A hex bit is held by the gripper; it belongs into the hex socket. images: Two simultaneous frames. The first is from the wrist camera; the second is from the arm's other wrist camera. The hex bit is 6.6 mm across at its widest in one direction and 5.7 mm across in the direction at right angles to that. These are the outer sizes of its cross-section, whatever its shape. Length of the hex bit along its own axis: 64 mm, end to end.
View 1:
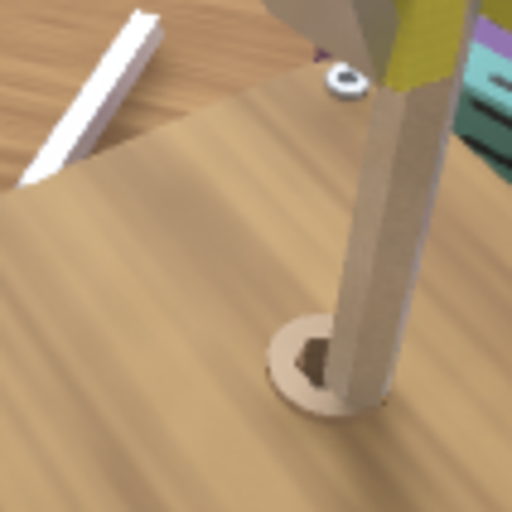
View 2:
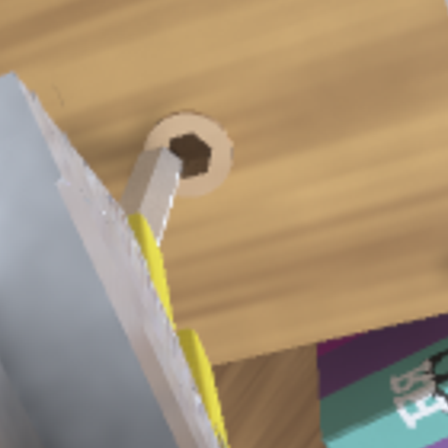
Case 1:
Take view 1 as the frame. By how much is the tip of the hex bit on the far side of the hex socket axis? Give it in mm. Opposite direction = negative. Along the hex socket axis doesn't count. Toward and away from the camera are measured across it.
-2.7
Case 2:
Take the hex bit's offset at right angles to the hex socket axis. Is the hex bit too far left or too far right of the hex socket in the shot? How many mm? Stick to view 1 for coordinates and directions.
Right, 2.8 mm
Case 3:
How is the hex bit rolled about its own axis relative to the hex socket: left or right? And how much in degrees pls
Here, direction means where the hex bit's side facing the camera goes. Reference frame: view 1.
0°
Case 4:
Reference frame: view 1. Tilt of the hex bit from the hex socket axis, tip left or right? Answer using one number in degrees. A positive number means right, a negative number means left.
0
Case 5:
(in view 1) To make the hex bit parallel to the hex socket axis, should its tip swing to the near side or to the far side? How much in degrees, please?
0°
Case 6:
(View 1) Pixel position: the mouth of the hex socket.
(330, 363)
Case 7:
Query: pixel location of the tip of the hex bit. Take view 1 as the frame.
(357, 383)
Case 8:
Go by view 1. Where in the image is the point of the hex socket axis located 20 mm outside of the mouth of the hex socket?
(355, 228)
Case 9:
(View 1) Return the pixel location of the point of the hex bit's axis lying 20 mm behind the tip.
(385, 246)
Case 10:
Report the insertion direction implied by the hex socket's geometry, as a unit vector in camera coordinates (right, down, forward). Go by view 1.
[0.06, 0.75, 0.66]
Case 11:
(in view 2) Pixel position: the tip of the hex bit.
(159, 167)
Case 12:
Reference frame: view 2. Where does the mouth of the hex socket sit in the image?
(187, 156)
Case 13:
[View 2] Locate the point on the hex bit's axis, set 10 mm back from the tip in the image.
(150, 193)
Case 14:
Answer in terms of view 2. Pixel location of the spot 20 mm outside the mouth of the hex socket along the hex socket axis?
(172, 209)
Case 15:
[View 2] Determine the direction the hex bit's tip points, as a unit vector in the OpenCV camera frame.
[0.24, -0.31, 0.92]
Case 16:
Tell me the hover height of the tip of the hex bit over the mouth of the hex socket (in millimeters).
1.6 mm
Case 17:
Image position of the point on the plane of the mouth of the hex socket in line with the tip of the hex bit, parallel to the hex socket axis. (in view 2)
(160, 163)
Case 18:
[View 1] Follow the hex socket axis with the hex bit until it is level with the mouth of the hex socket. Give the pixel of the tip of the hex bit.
(355, 393)
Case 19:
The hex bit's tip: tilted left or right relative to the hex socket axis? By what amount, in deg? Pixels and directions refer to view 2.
0°
